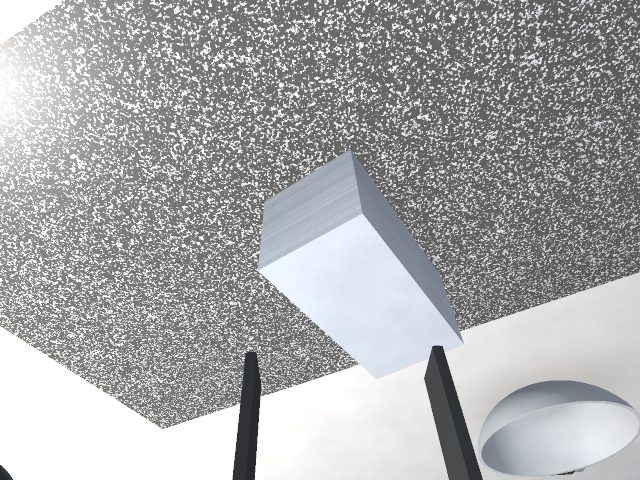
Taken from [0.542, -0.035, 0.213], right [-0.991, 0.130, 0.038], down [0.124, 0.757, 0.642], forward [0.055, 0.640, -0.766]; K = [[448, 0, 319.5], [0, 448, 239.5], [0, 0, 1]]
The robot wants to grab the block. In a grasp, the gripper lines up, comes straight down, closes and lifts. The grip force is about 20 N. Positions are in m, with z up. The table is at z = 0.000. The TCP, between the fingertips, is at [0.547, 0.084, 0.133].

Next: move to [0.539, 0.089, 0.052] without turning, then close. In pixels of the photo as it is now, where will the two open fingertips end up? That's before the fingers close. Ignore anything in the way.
[292, 218] and [406, 215]

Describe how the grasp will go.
It slips out as the fingers close.
